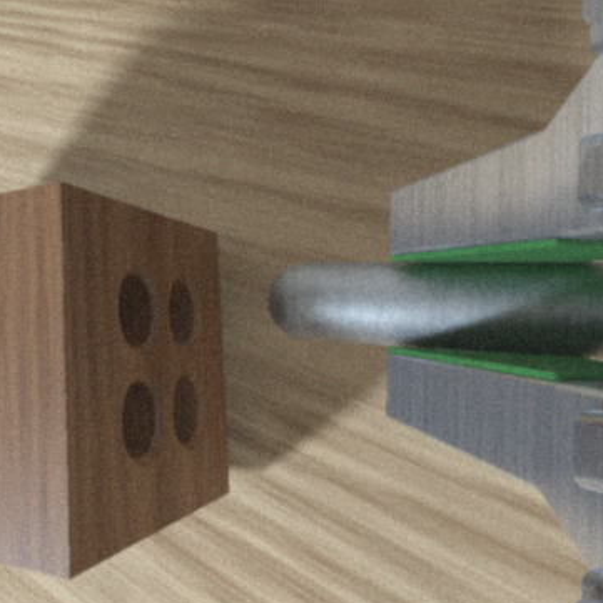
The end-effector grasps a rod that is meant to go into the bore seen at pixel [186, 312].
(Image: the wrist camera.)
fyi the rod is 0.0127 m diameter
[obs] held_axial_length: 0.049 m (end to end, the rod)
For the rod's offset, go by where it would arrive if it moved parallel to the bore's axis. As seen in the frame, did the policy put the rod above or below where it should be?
Above

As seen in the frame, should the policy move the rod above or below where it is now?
Below

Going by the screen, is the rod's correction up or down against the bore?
The correction is down on the screen.

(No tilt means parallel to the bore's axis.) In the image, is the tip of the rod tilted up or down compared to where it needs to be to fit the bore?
up

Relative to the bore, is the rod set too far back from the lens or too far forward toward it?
Too far forward toward the lens, 8.0 mm.

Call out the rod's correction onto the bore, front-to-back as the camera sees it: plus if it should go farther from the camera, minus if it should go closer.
+8.0 mm

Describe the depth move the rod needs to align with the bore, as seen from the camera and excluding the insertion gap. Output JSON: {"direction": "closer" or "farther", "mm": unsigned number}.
{"direction": "farther", "mm": 8.0}

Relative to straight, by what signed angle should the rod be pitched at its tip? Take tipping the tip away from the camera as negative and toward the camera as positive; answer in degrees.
-2.4°

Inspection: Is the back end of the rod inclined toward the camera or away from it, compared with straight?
The back end is inclined 2.4° away from the camera.
